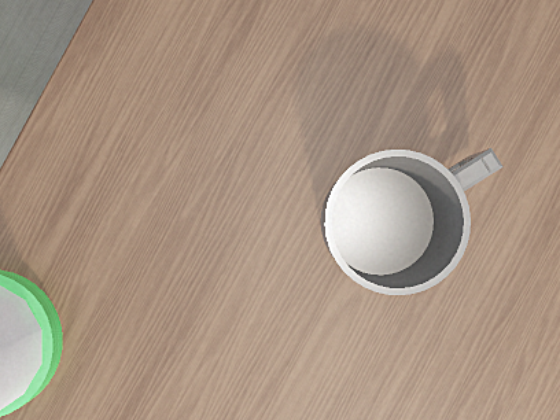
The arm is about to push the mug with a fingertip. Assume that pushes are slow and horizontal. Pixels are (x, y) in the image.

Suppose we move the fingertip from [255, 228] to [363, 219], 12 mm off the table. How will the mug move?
It slides along with almost no turn.
